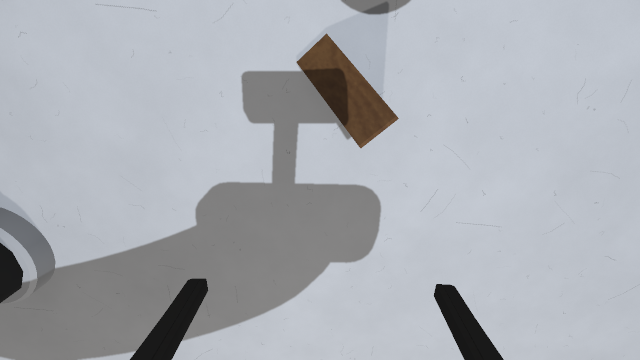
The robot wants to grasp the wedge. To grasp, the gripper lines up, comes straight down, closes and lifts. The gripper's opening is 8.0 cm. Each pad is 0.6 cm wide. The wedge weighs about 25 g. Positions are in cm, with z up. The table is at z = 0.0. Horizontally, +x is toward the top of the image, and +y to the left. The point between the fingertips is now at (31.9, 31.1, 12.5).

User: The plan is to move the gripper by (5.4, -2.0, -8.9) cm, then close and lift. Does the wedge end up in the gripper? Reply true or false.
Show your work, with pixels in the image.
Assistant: Open fingertips: (288, 99) and (427, 102)
Their height above the table: 3.6 cm
Way in: clear.
The fingers overlap it by 0.8 cm from their tips.
They meet a corner or a slope.
That's too steep for friction to hold.
Answer: false

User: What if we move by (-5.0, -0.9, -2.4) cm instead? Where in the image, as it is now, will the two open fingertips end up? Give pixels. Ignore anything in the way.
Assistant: (258, 328) and (419, 332)

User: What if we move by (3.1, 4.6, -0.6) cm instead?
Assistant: (65, 195) and (303, 200)
